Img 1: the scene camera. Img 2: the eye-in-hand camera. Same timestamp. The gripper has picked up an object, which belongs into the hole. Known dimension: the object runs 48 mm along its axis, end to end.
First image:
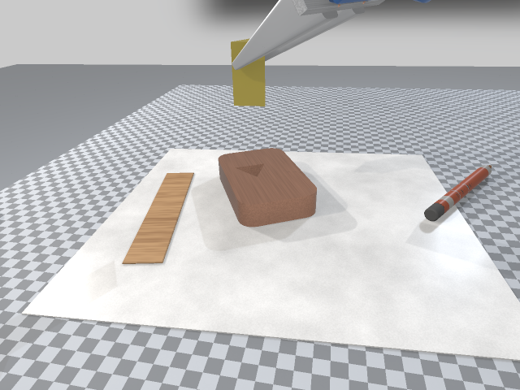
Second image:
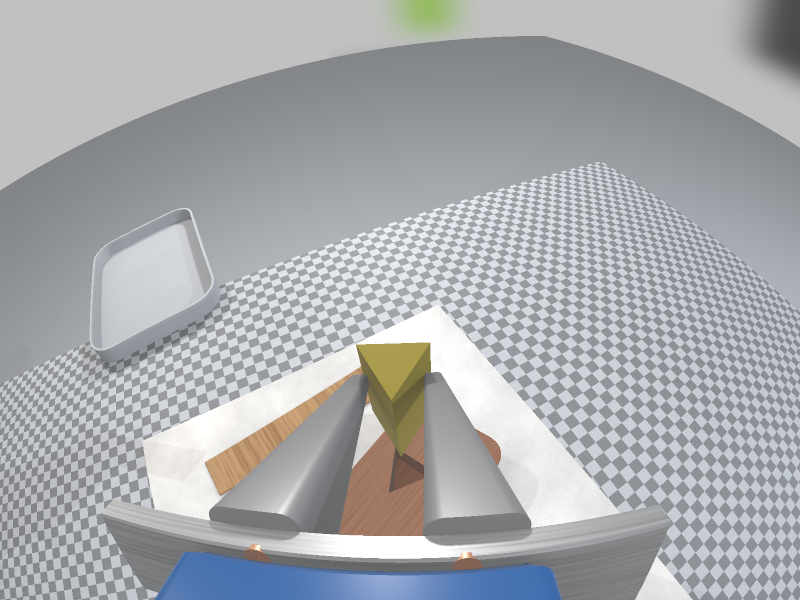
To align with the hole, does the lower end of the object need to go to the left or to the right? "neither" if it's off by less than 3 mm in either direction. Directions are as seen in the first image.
neither
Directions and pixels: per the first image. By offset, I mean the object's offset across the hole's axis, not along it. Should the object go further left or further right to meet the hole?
left
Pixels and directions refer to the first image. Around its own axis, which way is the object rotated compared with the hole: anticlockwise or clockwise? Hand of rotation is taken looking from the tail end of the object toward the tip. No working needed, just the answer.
Anticlockwise
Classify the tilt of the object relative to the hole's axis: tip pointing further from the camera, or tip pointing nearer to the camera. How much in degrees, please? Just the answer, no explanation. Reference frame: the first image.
0°
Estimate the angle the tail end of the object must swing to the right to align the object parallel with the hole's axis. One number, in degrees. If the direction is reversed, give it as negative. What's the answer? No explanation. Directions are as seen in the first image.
0
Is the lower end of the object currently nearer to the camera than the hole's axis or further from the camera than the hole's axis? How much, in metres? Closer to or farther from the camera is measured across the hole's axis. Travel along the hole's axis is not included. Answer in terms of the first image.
Further, 0.0004 m
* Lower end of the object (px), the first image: (250, 103)
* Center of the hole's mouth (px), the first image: (252, 169)
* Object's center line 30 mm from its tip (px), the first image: (249, 65)
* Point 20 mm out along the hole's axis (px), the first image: (251, 148)
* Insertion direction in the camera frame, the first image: [0.03, 0.88, 0.48]
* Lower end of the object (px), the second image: (401, 425)
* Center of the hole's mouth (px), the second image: (406, 470)
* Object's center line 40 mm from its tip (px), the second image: (394, 374)
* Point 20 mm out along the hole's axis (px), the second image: (404, 457)
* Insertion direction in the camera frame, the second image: [0.07, 0.69, 0.72]
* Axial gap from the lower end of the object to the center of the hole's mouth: 0.0597 m
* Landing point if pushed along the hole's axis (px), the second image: (408, 471)
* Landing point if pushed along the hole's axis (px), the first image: (253, 169)
